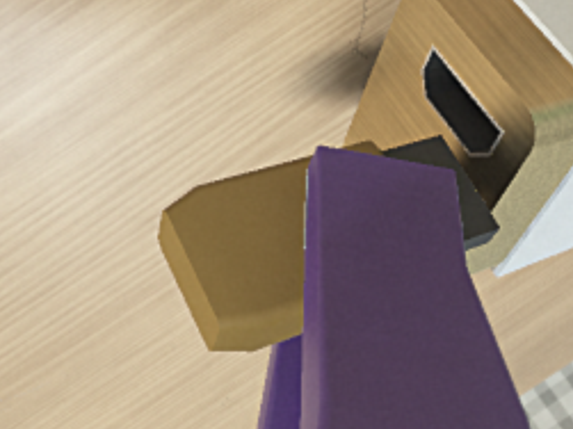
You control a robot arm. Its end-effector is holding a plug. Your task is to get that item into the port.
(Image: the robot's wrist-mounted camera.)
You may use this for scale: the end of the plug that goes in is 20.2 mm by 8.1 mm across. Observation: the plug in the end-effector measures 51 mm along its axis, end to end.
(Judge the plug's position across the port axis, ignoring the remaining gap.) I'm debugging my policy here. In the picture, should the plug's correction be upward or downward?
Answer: Upward
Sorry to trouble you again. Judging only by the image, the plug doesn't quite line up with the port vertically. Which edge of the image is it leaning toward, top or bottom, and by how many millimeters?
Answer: Bottom, 14.6 mm
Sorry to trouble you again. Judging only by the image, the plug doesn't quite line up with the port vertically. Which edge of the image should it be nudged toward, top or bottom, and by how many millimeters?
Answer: Top, 14.6 mm
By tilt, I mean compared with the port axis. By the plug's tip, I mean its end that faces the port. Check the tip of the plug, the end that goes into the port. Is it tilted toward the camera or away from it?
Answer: Toward the camera
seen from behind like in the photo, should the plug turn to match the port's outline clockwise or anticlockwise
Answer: anticlockwise
